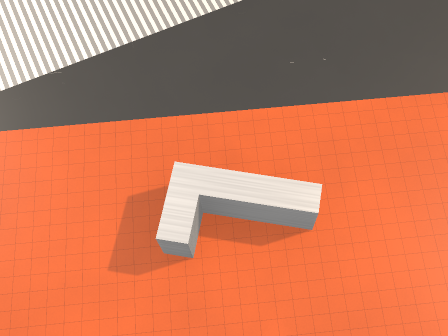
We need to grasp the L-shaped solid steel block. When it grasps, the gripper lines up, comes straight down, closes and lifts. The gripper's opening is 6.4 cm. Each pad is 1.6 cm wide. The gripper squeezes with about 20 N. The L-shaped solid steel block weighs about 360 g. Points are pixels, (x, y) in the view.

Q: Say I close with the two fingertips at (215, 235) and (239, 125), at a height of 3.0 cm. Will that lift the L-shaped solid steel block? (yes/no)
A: no
